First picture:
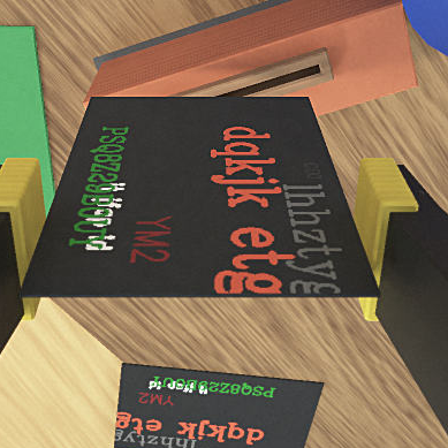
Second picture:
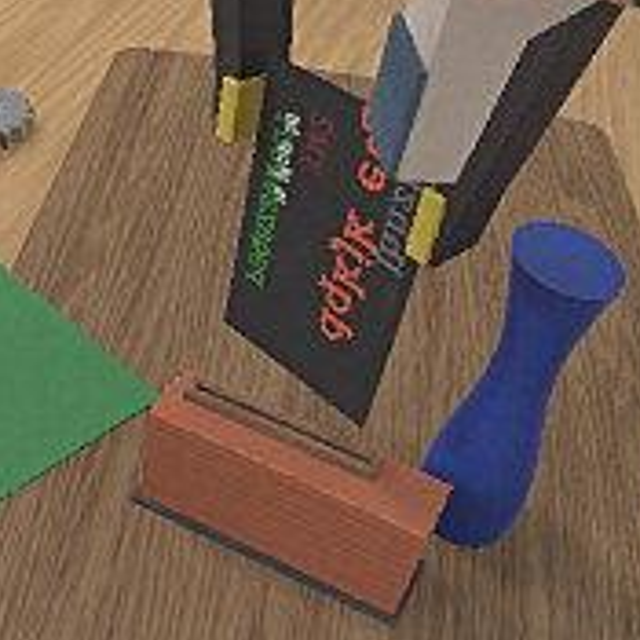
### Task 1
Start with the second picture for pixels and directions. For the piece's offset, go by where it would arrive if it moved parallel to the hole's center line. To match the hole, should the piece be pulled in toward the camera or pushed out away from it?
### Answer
Pulled in
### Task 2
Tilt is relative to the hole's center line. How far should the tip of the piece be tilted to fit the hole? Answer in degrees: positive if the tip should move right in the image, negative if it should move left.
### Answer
+2°
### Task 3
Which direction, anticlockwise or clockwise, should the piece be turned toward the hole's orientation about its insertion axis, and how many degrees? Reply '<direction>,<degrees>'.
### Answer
anticlockwise,19
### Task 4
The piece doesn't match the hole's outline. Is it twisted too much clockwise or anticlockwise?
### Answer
clockwise
